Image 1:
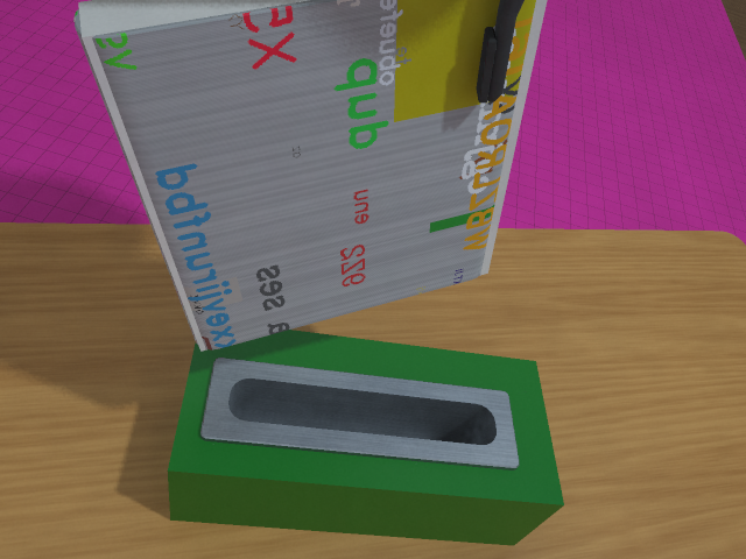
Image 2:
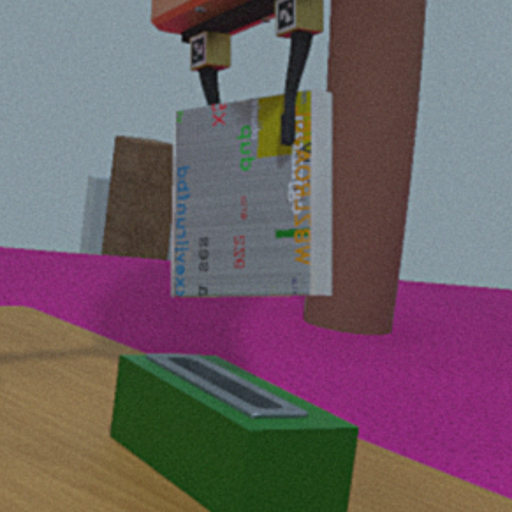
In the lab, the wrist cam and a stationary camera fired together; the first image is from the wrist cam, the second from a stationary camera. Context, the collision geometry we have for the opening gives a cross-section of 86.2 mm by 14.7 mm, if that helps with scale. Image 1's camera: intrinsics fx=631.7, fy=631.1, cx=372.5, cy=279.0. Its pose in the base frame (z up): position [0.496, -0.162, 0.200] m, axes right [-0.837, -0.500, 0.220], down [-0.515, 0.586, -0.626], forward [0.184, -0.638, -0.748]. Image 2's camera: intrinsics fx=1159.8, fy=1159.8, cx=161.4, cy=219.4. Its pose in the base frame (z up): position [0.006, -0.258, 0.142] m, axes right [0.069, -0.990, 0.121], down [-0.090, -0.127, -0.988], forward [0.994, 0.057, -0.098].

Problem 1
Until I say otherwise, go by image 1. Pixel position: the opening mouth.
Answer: (367, 412)
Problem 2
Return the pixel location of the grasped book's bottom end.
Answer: (343, 294)
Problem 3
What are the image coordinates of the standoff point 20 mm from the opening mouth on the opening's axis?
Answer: (382, 379)
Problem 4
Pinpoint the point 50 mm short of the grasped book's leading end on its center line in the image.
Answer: (335, 157)
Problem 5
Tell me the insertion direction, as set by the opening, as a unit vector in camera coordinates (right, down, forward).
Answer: [-0.22, 0.63, 0.75]
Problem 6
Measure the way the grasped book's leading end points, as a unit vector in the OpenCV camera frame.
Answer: [0.00, 0.64, 0.77]
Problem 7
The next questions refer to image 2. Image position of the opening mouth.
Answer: (221, 381)
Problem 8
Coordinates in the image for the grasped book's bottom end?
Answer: (246, 295)
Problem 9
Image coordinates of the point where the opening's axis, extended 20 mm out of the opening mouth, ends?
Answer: (227, 336)
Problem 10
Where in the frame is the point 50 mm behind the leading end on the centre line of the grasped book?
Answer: (247, 187)
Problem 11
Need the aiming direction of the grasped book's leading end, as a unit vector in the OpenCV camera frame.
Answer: [-0.02, 1.00, -0.10]
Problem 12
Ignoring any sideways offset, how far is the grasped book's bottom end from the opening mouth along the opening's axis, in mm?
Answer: 36 mm
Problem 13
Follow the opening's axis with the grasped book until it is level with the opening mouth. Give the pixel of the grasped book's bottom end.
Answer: (236, 372)
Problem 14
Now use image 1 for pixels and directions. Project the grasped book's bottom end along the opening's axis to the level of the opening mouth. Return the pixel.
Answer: (323, 361)
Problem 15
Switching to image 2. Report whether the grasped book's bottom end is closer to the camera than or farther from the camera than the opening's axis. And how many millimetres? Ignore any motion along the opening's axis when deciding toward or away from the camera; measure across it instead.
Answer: farther, 22 mm
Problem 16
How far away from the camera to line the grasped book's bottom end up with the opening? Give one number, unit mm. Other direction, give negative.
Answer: -22
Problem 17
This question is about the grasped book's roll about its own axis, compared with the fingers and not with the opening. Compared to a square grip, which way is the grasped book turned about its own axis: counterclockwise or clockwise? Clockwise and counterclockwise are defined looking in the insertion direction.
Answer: counterclockwise
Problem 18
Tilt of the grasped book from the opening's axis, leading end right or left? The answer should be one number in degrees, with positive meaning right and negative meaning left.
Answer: 7
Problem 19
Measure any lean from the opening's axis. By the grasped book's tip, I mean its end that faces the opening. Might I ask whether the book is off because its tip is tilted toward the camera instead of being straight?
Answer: Yes
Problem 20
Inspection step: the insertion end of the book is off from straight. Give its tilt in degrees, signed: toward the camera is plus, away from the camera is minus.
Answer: 11°
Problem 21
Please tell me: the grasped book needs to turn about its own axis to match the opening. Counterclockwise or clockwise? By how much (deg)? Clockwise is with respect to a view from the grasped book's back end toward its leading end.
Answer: clockwise, 19 deg
